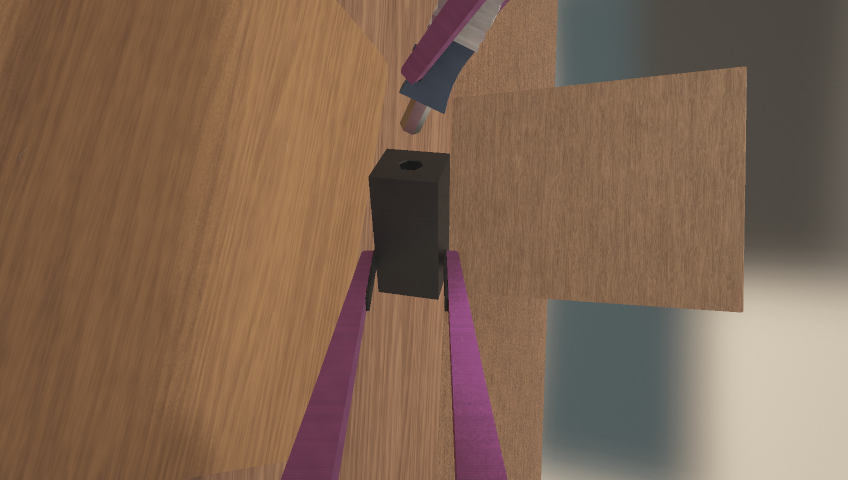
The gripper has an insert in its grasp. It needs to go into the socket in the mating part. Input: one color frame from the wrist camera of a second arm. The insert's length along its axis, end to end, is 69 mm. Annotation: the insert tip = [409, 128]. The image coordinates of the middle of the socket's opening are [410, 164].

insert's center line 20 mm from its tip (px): [442, 57]
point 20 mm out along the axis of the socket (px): [408, 88]
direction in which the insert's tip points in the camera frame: [-0.39, 0.66, 0.64]
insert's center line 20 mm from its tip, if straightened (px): [406, 45]
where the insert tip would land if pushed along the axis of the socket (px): [410, 164]
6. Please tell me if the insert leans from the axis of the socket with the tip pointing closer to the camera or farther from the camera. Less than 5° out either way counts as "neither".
farther
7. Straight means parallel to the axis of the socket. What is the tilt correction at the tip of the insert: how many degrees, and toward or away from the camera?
10° toward the camera
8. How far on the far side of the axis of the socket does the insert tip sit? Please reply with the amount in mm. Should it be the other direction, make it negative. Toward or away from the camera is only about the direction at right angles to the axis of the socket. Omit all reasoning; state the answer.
0.0
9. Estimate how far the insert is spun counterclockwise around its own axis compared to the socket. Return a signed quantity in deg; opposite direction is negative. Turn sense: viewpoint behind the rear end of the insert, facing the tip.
5
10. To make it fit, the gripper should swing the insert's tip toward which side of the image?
Right
